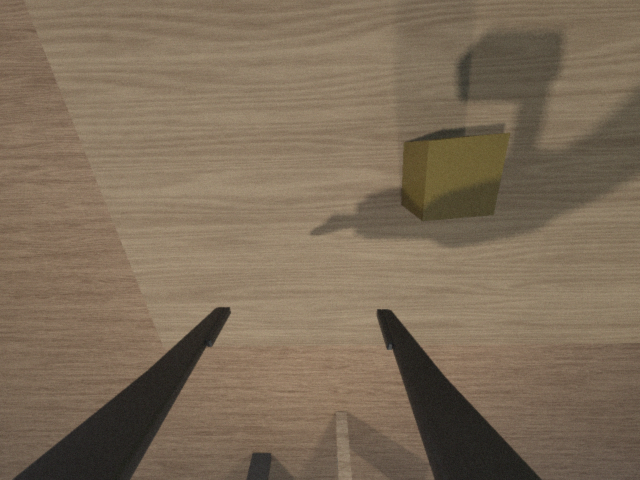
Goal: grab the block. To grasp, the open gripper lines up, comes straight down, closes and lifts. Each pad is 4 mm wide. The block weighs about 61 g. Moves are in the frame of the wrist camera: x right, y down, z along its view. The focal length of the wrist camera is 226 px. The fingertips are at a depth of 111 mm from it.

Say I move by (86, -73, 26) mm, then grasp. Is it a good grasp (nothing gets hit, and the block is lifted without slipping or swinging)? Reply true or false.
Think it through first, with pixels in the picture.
Open fingertips: (387, 178) and (506, 178)
Their height above the table: 22 mm
Way in: clear.
The fingers overlap it by 17 mm from their tips.
Width at the pads: 39 mm
Once gripped, the pads press on it about 5° from head-on.
Weight: about 61 g
Center of mass: (445, 175), 2 mm horizontally from the middle of where it's gripped
The pads can hold that.
Answer: true

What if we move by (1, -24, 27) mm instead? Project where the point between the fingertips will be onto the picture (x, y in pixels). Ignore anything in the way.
(308, 258)

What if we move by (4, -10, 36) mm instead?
(313, 277)

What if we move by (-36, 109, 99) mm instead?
(272, 394)

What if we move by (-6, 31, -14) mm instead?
(287, 393)
